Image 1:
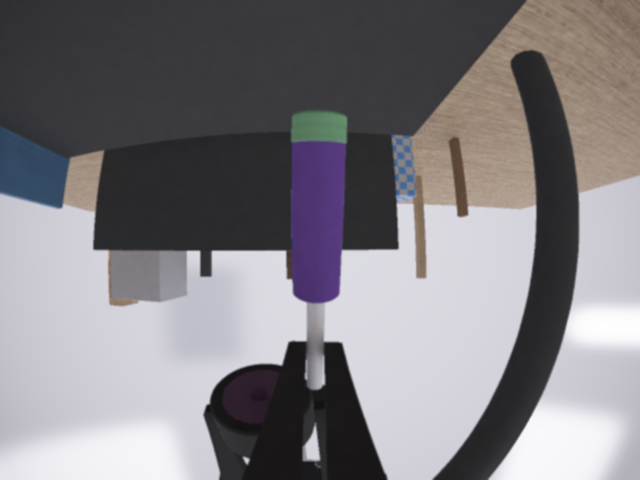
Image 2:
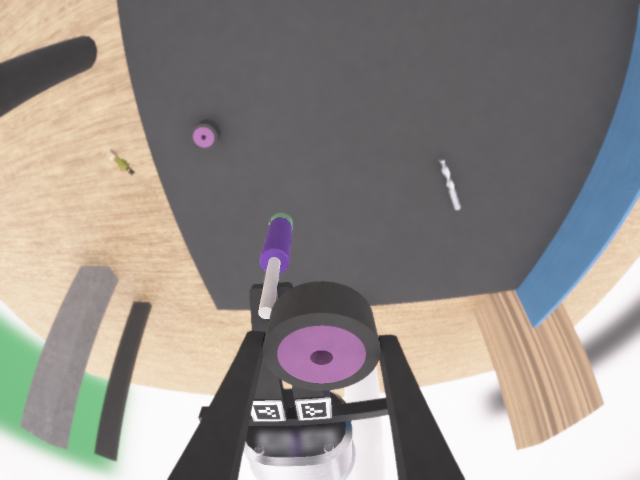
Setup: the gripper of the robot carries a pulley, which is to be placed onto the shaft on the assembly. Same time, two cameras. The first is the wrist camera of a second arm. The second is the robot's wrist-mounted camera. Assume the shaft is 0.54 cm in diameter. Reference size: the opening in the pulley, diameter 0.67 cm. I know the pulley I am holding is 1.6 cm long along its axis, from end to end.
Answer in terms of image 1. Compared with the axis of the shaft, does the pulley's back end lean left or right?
Right

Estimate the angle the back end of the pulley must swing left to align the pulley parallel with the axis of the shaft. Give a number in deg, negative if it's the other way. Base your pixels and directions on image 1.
4

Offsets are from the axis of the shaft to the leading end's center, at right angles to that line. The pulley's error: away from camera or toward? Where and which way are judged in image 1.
Toward the camera.

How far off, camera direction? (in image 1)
2.5 mm too close to the camera.

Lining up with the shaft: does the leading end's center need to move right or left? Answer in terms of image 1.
Right

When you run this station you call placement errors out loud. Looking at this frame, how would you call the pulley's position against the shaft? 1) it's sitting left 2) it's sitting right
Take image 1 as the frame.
1

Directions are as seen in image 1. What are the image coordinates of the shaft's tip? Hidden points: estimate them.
(314, 384)

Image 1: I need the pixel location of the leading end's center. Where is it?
(259, 394)

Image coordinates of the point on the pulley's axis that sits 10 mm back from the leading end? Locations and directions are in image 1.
(264, 412)

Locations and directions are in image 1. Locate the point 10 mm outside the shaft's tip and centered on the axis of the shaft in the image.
(314, 403)

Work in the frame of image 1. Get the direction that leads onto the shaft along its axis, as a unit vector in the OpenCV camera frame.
[0.02, -0.97, -0.26]

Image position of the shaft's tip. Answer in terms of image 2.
(266, 313)

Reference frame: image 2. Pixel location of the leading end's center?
(321, 322)

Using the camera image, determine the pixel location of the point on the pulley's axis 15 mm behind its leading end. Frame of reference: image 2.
(321, 355)

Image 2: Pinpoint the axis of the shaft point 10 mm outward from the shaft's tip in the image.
(263, 333)

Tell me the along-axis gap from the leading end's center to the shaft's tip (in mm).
1.3 mm

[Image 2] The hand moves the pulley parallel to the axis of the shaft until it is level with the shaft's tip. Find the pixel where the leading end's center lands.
(321, 320)

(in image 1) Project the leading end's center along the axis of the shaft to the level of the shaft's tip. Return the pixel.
(259, 391)

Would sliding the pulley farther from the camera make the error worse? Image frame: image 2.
Yes
